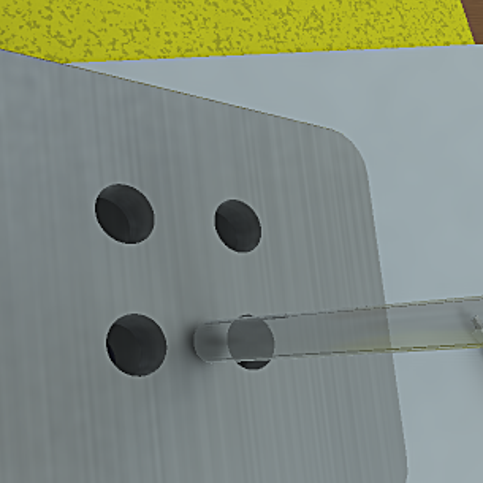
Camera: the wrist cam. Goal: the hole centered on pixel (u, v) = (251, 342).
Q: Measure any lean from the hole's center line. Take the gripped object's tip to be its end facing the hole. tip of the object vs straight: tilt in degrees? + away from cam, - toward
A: -6°

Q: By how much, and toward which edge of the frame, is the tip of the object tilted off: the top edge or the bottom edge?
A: 9° toward the top edge

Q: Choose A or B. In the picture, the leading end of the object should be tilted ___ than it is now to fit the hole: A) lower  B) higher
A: A

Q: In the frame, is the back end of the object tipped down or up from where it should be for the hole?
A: down

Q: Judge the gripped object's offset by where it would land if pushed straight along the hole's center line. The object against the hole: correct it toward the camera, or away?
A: away
